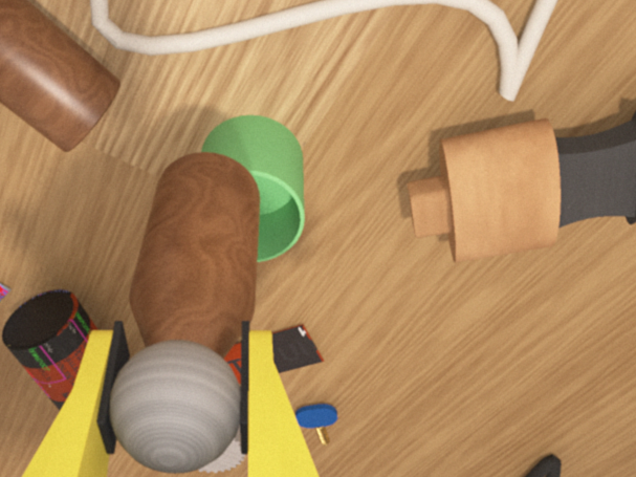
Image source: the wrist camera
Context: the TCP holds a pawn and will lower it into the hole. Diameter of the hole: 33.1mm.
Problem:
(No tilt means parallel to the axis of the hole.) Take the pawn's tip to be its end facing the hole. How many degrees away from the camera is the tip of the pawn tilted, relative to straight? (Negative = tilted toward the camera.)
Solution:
2°
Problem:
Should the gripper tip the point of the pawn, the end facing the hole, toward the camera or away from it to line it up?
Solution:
Toward the camera
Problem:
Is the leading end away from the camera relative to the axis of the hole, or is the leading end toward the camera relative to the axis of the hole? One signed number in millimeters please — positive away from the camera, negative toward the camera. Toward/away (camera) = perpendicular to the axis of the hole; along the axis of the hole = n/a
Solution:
-20.2
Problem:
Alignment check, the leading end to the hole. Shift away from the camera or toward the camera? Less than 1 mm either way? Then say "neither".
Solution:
away
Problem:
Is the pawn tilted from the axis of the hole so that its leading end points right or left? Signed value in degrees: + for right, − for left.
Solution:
0
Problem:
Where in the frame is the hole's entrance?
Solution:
(247, 219)
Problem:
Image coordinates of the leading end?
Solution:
(208, 197)
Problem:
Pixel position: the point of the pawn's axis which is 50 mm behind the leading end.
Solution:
(188, 325)
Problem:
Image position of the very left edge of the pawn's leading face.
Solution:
(158, 191)
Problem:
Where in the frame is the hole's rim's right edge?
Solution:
(299, 226)
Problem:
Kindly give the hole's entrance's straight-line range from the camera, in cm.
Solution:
21.3 cm
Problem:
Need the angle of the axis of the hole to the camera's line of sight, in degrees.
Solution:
37 degrees
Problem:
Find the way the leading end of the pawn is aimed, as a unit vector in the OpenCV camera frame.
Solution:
[0.03, -0.67, 0.74]
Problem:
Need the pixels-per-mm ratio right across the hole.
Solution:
3.2
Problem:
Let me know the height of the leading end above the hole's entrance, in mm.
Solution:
19.1 mm
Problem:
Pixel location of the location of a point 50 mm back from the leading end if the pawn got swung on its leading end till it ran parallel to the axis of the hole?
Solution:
(187, 332)
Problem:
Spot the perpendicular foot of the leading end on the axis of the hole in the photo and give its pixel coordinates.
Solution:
(244, 259)
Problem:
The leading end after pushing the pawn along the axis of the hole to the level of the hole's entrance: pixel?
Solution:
(214, 159)
